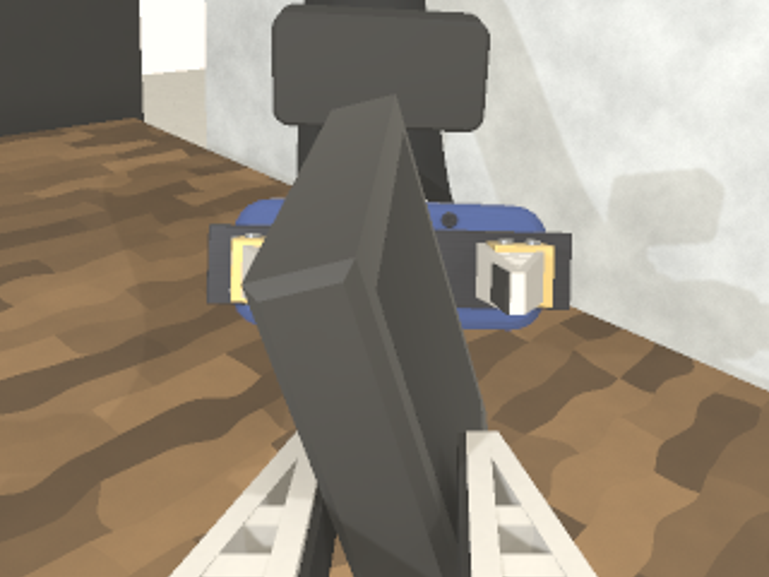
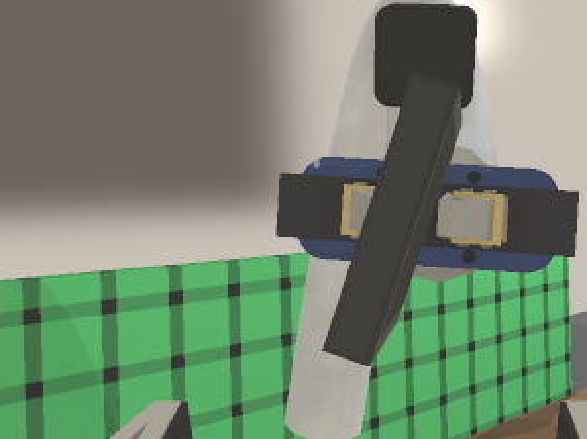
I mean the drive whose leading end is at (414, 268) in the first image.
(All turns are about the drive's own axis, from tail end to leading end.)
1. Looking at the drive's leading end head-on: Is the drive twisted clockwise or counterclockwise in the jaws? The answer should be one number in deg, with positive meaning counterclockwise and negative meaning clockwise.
-14
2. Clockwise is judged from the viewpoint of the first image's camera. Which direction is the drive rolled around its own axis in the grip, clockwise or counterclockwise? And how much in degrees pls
14° counterclockwise
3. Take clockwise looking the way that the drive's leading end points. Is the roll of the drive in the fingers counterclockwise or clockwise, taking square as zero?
Counterclockwise
